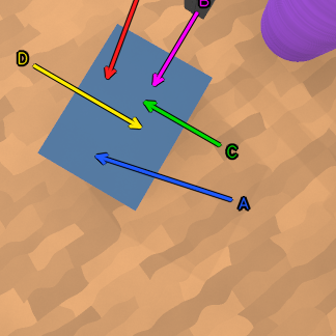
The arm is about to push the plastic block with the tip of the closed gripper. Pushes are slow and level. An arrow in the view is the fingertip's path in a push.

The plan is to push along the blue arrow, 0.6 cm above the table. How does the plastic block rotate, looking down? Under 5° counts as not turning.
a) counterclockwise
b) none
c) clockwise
c

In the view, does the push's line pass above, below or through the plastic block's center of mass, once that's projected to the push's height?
Below it

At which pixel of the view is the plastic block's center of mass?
(130, 120)

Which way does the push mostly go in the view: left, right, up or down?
left

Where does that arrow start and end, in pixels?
From (230, 199) to (97, 156)
